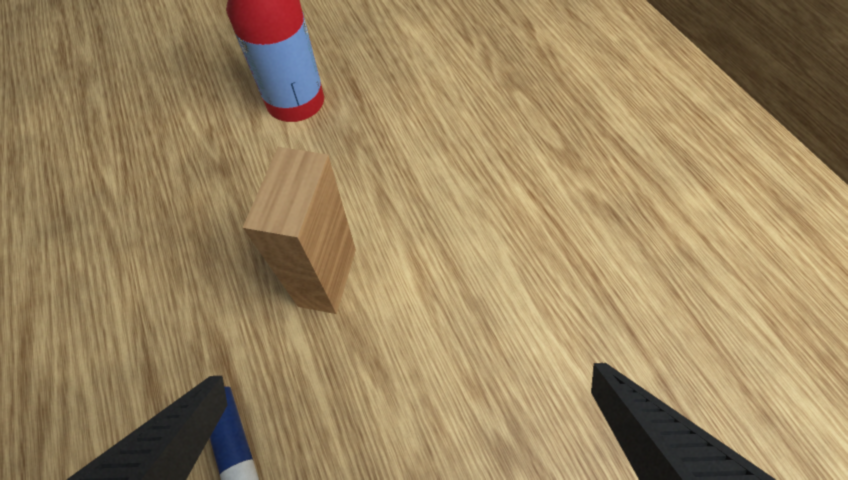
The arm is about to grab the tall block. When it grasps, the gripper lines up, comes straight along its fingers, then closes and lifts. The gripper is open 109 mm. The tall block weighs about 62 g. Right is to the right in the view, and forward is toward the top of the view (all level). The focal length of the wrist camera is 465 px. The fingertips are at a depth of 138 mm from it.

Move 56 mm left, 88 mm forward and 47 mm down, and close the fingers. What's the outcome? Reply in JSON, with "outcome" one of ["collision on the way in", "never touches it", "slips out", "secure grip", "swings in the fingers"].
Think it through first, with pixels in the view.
Open fingertips: (181, 217) and (411, 210)
Their height above the table: 78 mm
Way in: clear.
The fingers overlap it by 29 mm from their tips.
Width at the pads: 28 mm
Once gripped, the pads press on it head-on.
Weight: about 62 g
Center of mass: (311, 240)
The pads can hold that.
Answer: {"outcome": "secure grip"}
